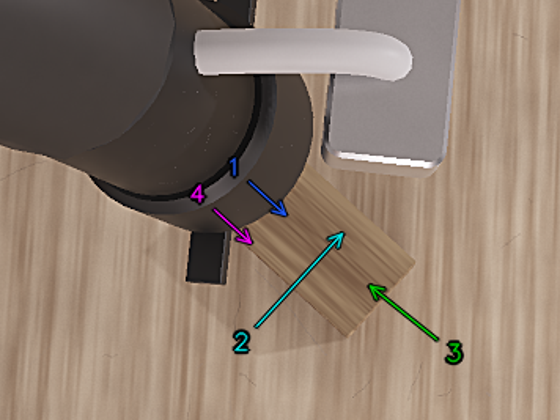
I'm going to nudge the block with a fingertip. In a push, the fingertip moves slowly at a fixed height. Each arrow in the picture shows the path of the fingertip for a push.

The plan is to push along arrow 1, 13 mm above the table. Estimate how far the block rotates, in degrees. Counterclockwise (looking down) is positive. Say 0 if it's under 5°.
0
